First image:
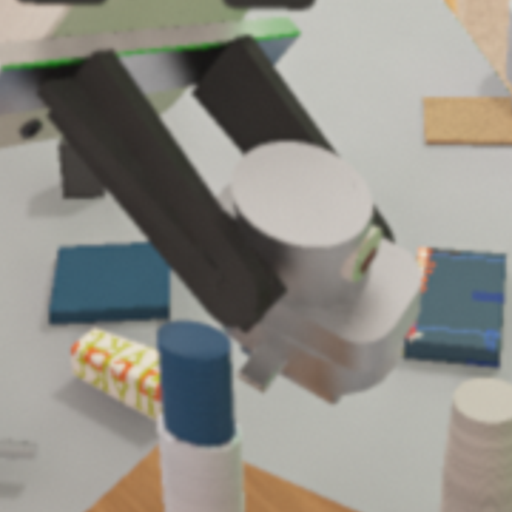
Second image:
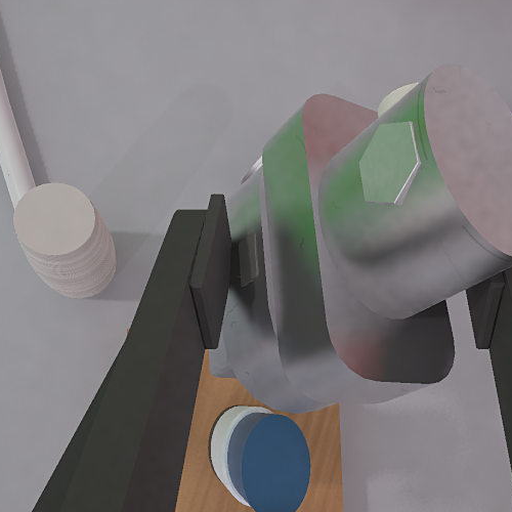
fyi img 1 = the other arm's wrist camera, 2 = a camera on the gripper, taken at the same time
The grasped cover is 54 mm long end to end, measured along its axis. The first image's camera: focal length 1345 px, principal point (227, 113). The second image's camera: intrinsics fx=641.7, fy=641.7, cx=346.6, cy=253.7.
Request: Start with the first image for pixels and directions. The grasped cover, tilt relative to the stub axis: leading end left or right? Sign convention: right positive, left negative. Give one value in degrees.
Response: 2
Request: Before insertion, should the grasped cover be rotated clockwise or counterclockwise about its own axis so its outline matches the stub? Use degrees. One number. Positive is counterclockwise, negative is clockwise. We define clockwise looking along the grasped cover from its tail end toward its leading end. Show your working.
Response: Across its leading end, its midline runs from (261, 318) to (358, 373)
Matched to the stub, that would run from (261, 319) to (359, 372)
So it's rolled about 1° clockwise
Final answer: 1
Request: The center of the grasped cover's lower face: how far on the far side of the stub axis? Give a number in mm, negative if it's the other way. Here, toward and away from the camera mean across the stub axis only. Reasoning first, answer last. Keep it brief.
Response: Leading end at (309, 345), stub at (193, 339)
Gap along the axis ≈ 5.6 mm
Pushed straight on, it lands at (309, 368)
Its miss has a component of 33.4 px to the near side
Scale that way ≈ 2.91 px/mm
Offset = 33.4 / 2.91 = 11.5 mm
Final answer: -11.5
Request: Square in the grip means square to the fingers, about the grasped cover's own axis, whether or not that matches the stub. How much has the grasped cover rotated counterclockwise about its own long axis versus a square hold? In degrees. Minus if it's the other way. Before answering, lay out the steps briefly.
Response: Across its leading end, its midline runs from (261, 318) to (358, 373)
Square in the fingers, that would run from (267, 312) to (353, 380)
So it's rolled about 9° counterclockwise
Final answer: 9
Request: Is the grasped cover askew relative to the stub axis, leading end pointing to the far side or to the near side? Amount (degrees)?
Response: Far side, 25°
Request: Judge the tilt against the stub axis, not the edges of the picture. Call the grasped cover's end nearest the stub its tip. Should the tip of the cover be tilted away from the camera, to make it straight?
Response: No
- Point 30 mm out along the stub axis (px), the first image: (185, 217)
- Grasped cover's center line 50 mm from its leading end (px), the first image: (301, 206)
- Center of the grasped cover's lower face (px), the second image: (252, 313)
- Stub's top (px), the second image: (276, 466)
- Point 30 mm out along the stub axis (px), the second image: (317, 488)
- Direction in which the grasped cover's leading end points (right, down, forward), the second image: [-0.60, 0.40, 0.69]
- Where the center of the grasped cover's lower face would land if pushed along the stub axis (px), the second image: (248, 317)
